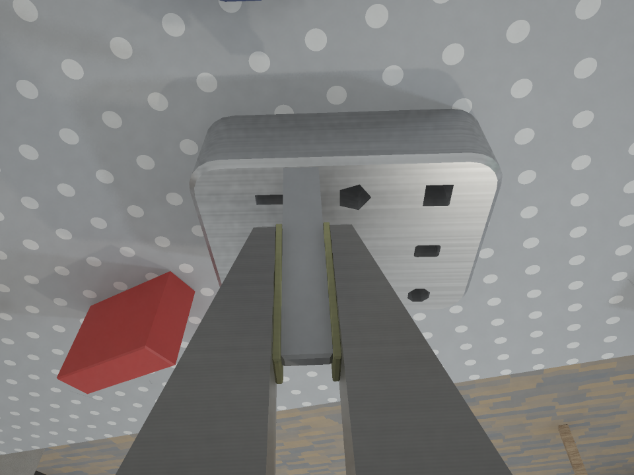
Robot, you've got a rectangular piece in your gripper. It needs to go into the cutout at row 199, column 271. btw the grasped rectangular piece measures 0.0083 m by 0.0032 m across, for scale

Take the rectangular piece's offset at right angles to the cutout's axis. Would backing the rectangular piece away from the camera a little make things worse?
No
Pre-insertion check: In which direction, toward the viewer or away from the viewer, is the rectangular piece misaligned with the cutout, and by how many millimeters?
Toward the viewer, 15.6 mm
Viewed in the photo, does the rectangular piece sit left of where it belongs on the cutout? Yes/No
No
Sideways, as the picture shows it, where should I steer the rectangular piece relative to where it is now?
Further left
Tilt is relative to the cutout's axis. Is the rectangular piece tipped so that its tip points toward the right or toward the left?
Its tip points toward the left.
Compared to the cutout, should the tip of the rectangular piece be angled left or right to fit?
Right.
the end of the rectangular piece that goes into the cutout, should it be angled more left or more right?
right
